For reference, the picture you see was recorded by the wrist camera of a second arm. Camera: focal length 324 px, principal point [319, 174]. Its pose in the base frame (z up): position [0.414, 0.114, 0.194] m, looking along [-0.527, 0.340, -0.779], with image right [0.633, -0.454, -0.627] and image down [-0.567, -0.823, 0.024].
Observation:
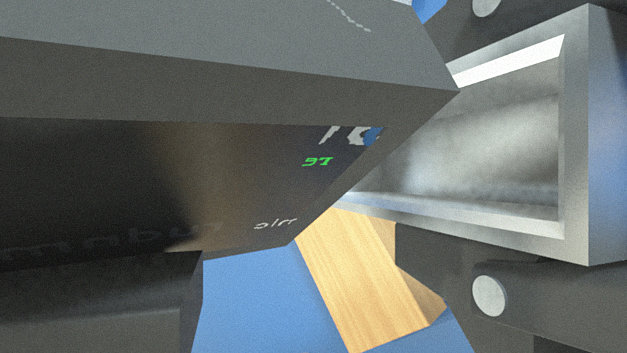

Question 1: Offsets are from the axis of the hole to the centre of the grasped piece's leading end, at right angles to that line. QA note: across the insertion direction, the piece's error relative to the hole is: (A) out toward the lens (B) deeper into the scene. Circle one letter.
B

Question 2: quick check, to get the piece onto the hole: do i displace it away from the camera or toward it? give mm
toward the camera, 1.7 mm

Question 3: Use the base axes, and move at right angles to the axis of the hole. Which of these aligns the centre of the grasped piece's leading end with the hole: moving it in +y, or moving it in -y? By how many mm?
+y, 0.5 mm

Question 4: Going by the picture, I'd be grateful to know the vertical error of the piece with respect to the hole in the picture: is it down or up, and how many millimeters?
Down, 1.8 mm

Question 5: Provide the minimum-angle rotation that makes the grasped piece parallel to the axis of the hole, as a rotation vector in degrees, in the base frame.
[-7, -5, -1]

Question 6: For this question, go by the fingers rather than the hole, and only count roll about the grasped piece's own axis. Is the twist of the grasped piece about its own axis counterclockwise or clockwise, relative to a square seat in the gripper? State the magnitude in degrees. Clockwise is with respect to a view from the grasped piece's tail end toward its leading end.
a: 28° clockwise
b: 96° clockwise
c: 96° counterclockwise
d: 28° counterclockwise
d

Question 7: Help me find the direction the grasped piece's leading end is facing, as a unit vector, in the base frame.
[0.31, -0.18, -0.93]

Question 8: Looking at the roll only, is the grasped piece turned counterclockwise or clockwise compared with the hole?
Counterclockwise

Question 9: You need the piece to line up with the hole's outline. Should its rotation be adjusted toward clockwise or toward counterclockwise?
It should be adjusted toward clockwise.

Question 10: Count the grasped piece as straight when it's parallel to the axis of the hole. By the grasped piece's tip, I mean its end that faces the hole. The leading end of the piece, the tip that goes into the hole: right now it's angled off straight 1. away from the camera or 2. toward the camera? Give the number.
1

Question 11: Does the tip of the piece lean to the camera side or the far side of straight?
It leans to the far side, by 8°.

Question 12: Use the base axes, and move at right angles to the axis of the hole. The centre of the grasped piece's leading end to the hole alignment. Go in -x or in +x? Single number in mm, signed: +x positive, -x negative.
+2.3

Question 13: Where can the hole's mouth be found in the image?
[387, 154]

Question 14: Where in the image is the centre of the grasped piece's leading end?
[331, 163]

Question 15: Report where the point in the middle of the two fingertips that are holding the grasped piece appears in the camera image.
[194, 170]

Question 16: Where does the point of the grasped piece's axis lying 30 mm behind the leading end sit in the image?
[114, 173]

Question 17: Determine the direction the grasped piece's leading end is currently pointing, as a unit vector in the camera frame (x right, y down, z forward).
[0.86, -0.05, 0.51]

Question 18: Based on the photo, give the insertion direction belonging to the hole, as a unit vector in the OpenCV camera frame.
[0.93, 0.00, 0.38]

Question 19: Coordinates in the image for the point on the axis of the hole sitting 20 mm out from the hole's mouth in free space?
[272, 151]

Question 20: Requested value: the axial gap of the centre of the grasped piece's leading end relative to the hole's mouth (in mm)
9.7 mm

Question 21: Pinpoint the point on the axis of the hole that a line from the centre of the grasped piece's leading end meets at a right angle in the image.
[335, 152]

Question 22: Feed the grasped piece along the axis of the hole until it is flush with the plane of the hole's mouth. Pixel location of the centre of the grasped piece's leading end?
[381, 164]
